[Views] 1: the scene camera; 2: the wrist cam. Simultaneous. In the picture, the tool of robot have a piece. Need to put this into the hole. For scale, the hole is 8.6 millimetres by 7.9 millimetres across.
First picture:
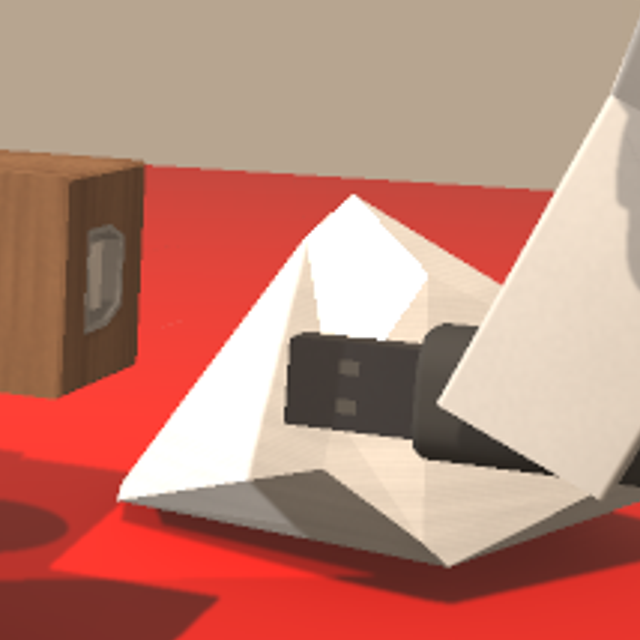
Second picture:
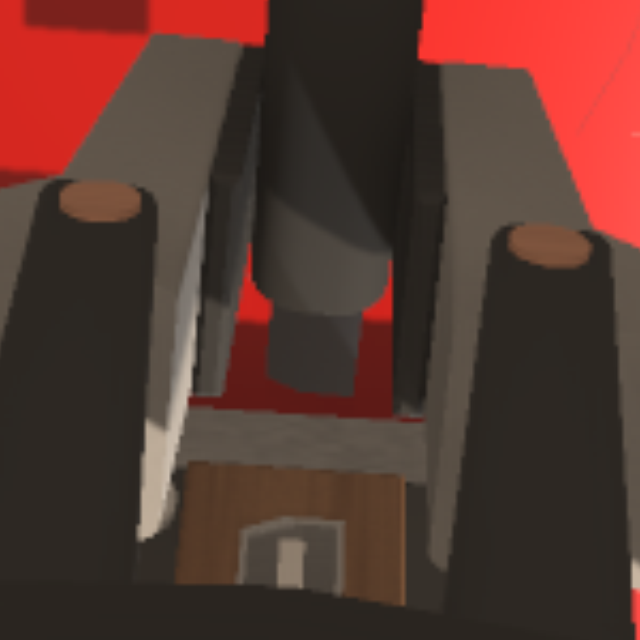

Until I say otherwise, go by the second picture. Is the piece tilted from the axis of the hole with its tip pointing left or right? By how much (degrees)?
0°
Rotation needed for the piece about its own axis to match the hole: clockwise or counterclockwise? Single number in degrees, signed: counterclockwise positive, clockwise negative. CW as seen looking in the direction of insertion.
2
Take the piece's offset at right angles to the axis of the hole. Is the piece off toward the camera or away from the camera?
away from the camera
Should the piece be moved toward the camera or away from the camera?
toward the camera
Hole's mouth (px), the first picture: (104, 276)
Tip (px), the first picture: (297, 374)
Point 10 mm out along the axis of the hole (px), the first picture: (204, 286)
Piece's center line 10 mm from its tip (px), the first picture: (405, 387)
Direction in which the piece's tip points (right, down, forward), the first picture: [-0.90, -0.11, 0.43]
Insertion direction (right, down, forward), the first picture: [-0.90, -0.11, 0.43]
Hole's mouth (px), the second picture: (290, 568)
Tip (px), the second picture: (311, 354)
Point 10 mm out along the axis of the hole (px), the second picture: (297, 499)
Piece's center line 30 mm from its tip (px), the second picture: (336, 96)
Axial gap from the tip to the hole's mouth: 19.5 mm
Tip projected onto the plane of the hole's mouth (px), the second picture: (298, 494)
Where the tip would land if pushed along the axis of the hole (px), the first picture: (100, 352)
